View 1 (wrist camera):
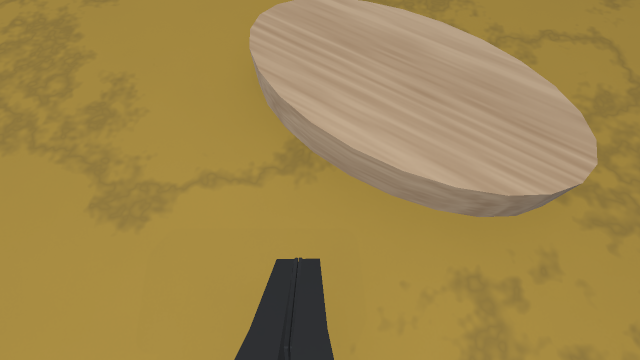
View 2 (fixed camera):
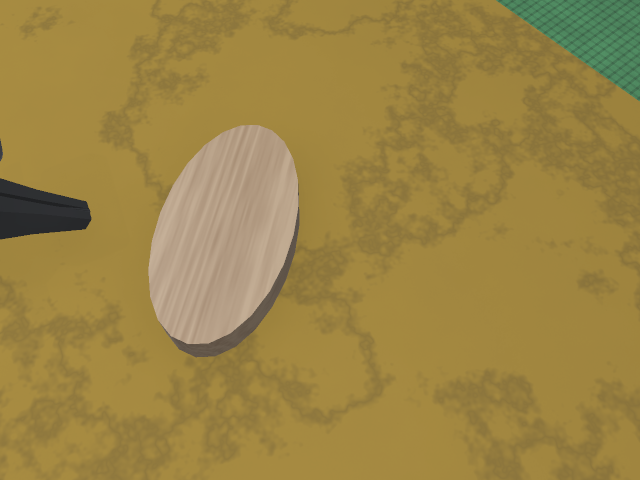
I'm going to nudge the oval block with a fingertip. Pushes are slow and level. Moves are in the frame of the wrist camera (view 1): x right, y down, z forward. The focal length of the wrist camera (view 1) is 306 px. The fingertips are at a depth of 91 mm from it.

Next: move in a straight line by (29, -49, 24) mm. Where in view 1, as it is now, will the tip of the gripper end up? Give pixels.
(381, 118)

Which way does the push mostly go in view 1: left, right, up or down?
up

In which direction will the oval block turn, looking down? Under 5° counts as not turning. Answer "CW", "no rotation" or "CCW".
no rotation

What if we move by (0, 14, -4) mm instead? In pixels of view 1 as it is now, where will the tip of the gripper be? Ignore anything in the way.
(298, 322)

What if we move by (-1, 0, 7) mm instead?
(298, 262)

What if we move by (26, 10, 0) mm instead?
(388, 301)

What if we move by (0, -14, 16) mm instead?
(302, 217)
